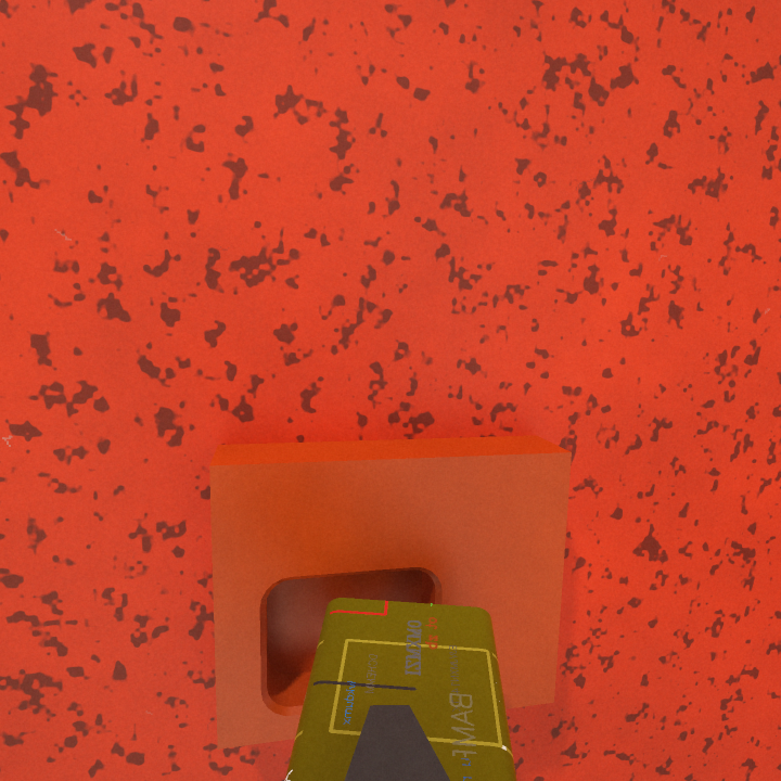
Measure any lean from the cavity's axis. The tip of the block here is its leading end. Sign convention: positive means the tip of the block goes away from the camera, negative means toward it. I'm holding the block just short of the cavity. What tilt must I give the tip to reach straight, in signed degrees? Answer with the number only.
6.6
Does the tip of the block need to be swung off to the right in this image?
No.
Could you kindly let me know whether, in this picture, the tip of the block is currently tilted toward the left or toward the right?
The tip is tilted toward the right.
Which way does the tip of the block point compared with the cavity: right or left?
Right
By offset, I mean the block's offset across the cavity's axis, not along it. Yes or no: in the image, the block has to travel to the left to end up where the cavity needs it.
Yes
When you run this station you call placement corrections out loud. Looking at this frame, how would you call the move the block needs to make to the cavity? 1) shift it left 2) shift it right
1
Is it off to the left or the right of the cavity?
right
